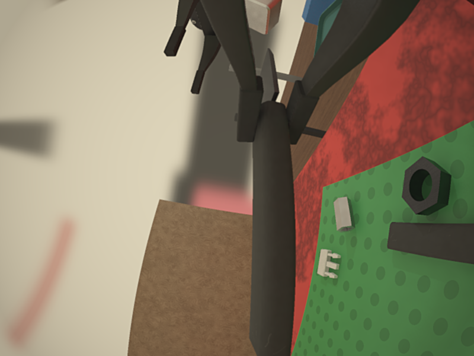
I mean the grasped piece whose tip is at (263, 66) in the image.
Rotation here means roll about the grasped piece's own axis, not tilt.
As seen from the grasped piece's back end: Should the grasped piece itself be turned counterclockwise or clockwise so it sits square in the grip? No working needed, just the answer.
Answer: counterclockwise
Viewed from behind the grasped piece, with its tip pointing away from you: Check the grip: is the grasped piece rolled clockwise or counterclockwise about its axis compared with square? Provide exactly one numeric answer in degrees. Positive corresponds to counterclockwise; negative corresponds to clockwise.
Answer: -4
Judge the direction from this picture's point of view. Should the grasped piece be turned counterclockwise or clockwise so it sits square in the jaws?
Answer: counterclockwise
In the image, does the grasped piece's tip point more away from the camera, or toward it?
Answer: away
